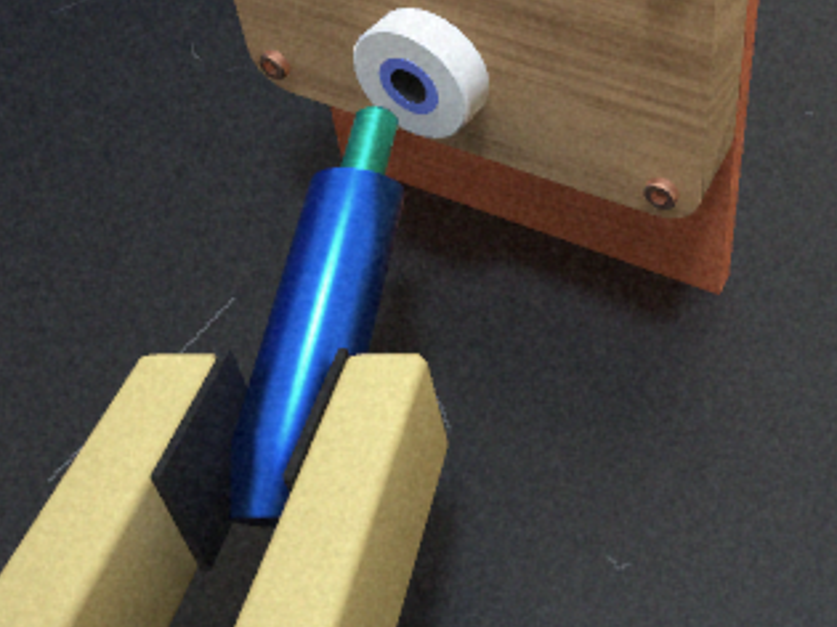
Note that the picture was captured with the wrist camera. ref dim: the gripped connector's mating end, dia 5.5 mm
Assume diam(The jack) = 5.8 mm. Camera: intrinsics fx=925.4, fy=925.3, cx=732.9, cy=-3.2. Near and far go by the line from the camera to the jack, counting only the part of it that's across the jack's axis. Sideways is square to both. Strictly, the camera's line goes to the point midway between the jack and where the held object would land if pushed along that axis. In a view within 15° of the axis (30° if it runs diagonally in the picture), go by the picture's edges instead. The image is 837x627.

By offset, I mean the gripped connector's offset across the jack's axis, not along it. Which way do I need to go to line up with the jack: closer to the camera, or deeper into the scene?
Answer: Closer to the camera.
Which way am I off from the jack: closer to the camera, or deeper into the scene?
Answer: Deeper into the scene.
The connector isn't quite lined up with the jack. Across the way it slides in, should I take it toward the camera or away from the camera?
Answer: toward
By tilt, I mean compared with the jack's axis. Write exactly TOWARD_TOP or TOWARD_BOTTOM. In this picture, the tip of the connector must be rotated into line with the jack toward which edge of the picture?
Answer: TOWARD_BOTTOM
